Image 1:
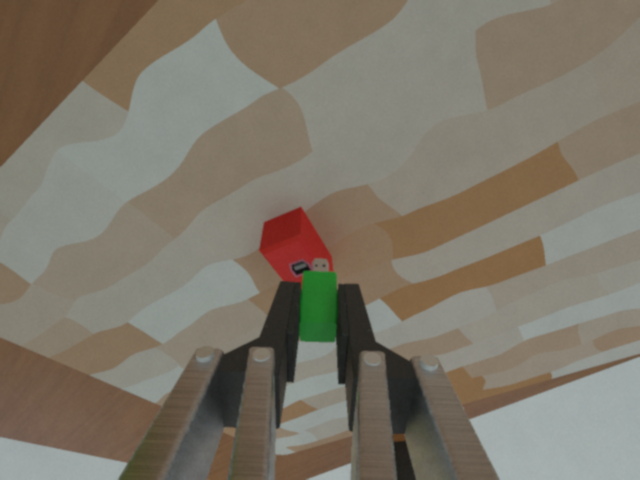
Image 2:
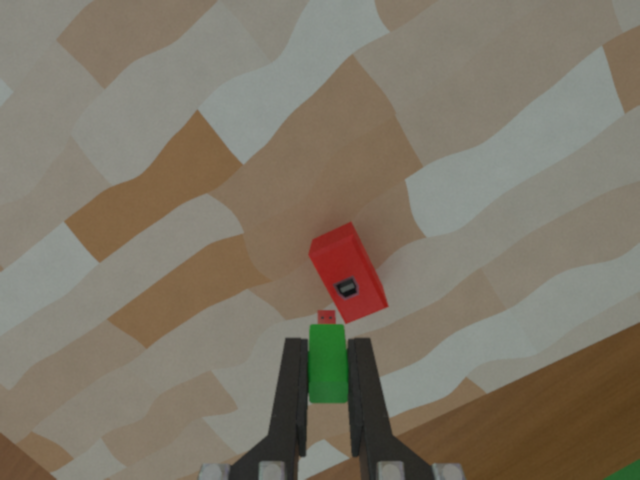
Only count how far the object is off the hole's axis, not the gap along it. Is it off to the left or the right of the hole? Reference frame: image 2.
left
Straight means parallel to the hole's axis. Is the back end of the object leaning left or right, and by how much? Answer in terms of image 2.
Right, 3°
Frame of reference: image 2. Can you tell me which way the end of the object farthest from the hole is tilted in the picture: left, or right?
Right
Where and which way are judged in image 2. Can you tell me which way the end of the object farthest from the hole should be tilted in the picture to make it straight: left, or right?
Left
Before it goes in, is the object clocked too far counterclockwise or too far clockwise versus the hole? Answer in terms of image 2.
clockwise
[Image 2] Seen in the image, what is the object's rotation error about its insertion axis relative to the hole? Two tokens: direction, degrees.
clockwise 27
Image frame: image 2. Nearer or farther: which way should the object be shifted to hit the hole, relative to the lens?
Nearer
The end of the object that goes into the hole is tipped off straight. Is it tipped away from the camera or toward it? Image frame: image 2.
toward
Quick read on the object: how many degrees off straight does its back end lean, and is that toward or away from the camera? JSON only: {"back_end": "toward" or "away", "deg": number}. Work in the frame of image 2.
{"back_end": "away", "deg": 7}
